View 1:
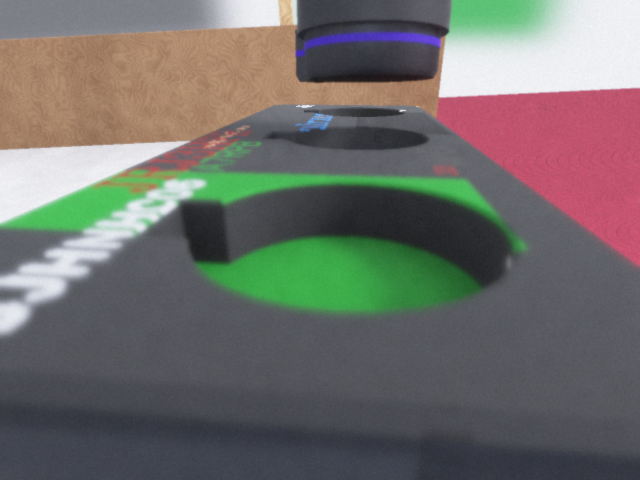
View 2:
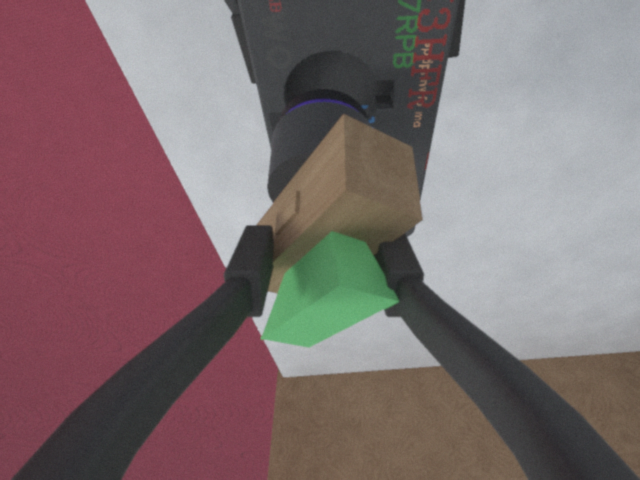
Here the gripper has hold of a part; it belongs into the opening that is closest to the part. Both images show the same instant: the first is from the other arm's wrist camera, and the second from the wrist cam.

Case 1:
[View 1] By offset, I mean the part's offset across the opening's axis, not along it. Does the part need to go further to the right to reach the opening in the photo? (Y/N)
N
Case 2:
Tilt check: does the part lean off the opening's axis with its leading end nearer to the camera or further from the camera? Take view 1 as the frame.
Nearer
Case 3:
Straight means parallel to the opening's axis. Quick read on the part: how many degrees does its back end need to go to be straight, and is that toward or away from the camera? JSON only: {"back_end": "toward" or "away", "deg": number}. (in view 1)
{"back_end": "toward", "deg": 5.1}
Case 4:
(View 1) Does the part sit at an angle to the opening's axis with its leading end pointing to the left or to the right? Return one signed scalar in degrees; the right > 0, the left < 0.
0.8
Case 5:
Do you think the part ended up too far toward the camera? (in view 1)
No
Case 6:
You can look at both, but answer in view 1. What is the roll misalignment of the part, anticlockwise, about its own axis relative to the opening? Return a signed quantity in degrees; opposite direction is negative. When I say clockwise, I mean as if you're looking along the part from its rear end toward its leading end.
-34.3
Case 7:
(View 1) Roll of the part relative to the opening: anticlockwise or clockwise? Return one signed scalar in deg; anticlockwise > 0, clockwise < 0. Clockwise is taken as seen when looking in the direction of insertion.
-34.3
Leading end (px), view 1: (370, 79)
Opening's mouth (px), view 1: (356, 136)
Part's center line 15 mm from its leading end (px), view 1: (372, 9)
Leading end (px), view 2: (323, 124)
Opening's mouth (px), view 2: (331, 98)
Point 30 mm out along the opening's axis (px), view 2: (330, 152)
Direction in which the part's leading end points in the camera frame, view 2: [0.01, -0.85, 0.53]
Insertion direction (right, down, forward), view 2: [0.03, -0.80, 0.60]
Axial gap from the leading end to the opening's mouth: 13.4 mm
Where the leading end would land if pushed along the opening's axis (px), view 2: (324, 102)
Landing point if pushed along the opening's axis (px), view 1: (367, 135)
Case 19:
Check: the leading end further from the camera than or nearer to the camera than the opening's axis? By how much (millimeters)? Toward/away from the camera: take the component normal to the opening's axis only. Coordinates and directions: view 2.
Further, 1.9 mm
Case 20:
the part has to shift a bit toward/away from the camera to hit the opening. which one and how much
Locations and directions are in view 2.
toward, 1.9 mm
